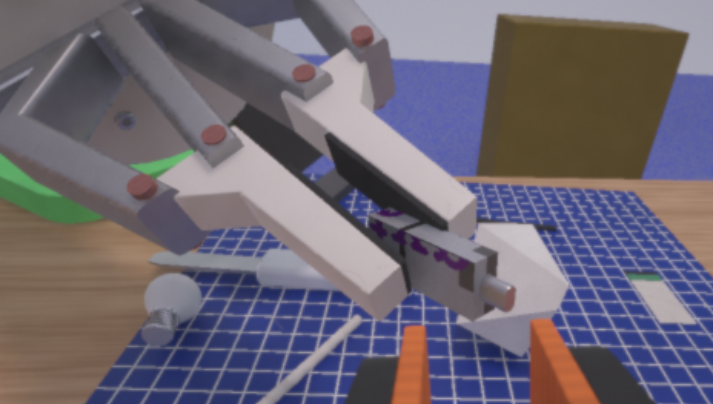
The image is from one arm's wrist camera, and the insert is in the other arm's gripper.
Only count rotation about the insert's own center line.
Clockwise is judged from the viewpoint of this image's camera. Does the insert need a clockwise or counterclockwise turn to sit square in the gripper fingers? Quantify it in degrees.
Counterclockwise, 25°

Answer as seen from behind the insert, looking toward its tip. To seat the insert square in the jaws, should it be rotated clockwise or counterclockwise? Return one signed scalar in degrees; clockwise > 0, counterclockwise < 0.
+25

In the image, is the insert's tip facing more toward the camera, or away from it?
Toward

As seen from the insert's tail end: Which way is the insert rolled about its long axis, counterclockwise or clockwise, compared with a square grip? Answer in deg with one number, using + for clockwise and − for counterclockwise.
-25
